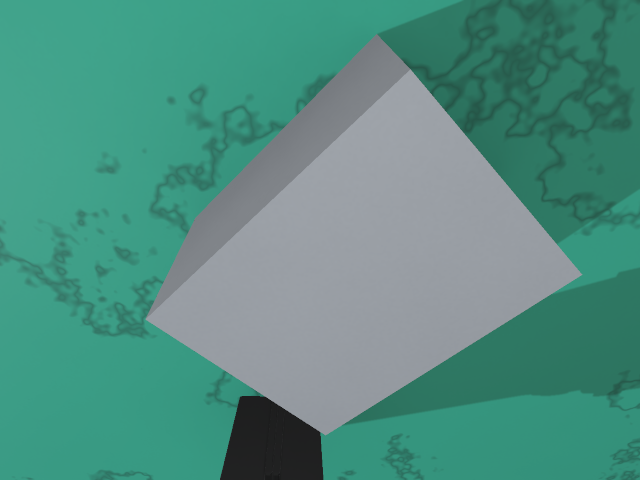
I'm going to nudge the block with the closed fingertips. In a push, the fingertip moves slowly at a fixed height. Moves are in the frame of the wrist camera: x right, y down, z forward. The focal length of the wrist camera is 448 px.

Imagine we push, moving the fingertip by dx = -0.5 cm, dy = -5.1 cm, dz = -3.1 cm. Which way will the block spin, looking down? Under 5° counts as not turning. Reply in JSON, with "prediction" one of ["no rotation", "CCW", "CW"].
{"prediction": "CW"}

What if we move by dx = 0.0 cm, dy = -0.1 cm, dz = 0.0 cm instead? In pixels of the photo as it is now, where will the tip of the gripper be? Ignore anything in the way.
(280, 419)
